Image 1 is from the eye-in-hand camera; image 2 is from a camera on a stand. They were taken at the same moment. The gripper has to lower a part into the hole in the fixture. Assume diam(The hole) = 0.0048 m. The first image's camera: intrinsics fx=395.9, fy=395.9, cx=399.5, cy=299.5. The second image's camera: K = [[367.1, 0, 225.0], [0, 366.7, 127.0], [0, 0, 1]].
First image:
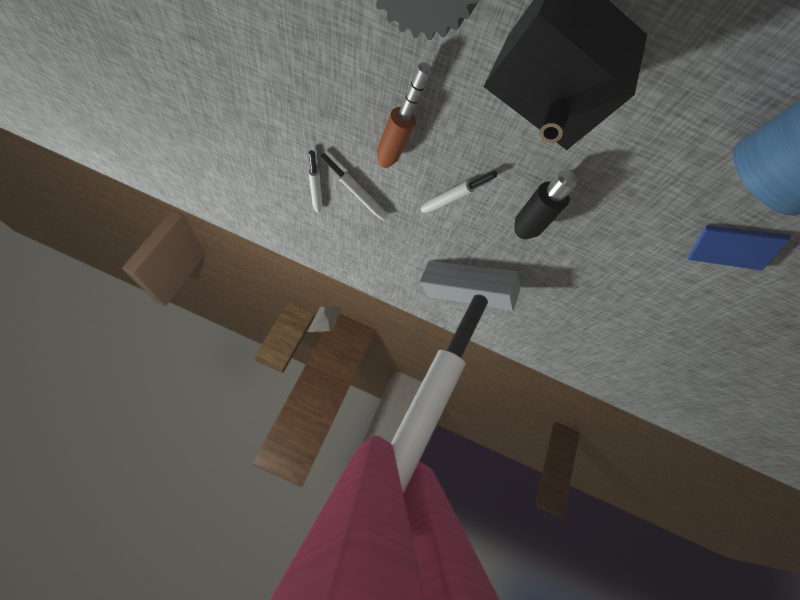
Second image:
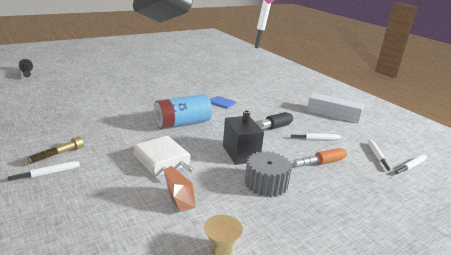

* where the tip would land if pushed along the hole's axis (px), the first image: (541, 130)
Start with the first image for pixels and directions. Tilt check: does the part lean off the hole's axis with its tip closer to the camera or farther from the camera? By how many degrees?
3° closer
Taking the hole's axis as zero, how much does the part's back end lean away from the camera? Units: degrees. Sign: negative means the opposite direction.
3
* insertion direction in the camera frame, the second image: [-0.07, 0.88, 0.46]
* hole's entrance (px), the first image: (550, 133)
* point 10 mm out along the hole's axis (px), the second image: (247, 102)
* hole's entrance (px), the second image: (246, 111)
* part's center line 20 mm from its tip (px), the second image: (261, 26)
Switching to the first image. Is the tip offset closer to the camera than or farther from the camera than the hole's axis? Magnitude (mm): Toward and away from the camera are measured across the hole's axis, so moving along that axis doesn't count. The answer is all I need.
0 mm
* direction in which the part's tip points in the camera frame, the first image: [0.47, -0.81, 0.36]
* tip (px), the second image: (256, 47)
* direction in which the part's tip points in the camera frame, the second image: [-0.18, 0.85, 0.49]
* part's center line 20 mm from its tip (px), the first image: (448, 365)
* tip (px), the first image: (481, 297)
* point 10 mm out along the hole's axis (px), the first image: (544, 153)
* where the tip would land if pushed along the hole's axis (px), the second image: (249, 112)
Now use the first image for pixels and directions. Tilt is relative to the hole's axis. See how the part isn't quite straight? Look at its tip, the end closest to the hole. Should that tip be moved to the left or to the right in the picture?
Left
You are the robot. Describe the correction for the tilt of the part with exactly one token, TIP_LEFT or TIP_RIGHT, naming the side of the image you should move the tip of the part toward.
TIP_LEFT
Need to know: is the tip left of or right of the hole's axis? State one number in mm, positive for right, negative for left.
-3
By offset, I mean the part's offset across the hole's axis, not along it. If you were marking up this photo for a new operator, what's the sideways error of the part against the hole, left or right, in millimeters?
Left, 3 mm
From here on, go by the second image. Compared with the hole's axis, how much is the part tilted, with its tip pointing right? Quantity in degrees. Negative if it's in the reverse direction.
-7
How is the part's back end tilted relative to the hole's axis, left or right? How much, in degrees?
7° right
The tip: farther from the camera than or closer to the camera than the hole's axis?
closer
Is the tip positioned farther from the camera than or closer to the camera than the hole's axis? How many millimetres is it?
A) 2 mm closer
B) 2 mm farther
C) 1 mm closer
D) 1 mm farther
A
